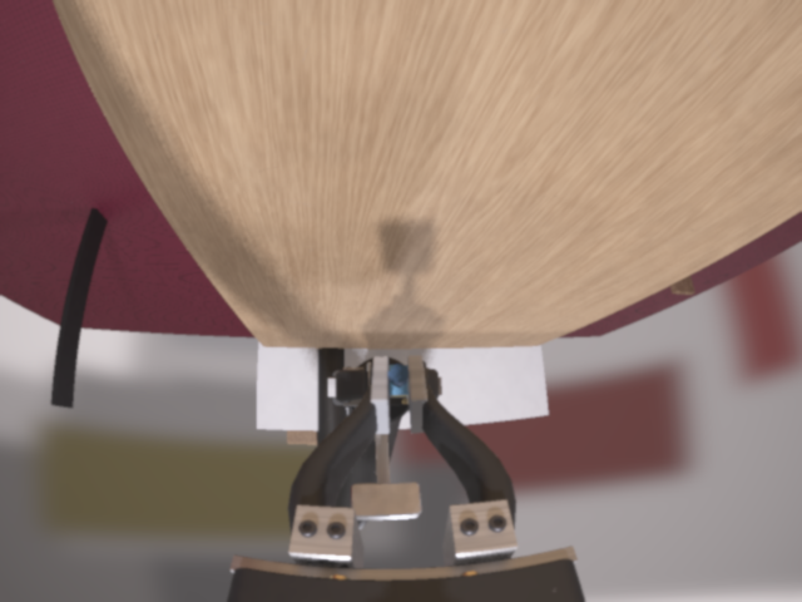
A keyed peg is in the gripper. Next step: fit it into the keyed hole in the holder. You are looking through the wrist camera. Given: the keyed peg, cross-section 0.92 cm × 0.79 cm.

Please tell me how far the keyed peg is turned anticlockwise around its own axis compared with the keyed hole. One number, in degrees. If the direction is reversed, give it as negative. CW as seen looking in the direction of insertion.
0
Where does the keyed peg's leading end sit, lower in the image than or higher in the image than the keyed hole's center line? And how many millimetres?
lower, 0.1 mm
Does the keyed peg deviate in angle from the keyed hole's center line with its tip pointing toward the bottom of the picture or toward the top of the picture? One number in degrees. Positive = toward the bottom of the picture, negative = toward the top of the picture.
0
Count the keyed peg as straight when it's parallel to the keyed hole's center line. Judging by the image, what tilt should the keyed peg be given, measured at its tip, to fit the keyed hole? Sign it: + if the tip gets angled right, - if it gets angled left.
-6°
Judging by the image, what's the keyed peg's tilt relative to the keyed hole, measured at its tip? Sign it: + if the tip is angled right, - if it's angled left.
6°
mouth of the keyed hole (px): (398, 379)
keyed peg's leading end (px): (400, 378)
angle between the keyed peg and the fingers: 43°
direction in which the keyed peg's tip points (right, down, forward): [0.00, 0.28, 0.96]
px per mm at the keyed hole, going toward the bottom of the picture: 1.8
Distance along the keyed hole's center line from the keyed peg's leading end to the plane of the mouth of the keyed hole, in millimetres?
Hard to tell from nearly end-on: roughly 0 to 14 mm. A side view would settle it.
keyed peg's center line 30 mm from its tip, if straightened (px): (406, 374)
